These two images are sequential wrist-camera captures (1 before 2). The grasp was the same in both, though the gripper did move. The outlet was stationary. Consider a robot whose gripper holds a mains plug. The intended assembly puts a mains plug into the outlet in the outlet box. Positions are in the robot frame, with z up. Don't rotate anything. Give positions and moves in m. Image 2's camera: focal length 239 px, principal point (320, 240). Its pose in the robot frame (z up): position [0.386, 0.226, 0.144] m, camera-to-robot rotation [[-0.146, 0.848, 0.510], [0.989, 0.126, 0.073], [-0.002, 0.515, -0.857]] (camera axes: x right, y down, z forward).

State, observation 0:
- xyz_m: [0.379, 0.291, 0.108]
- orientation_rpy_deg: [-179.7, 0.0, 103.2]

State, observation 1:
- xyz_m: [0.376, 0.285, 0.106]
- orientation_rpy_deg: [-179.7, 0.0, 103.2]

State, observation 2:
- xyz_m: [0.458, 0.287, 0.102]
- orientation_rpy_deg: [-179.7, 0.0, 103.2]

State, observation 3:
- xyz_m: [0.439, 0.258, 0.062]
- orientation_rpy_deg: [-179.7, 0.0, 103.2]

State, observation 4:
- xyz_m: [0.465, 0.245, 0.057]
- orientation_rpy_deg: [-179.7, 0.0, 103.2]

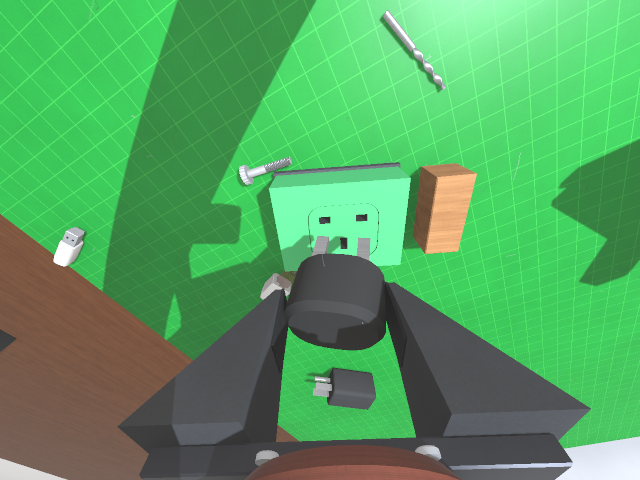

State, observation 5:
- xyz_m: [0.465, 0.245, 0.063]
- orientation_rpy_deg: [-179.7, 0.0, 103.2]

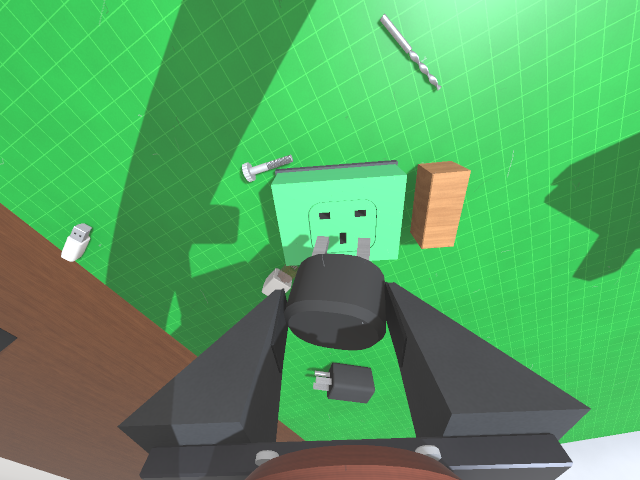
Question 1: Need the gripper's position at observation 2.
[0.458, 0.287, 0.102]

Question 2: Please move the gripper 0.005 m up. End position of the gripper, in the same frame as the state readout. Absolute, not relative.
[0.465, 0.245, 0.068]

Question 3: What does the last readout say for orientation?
[-179.7, 0.0, 103.2]
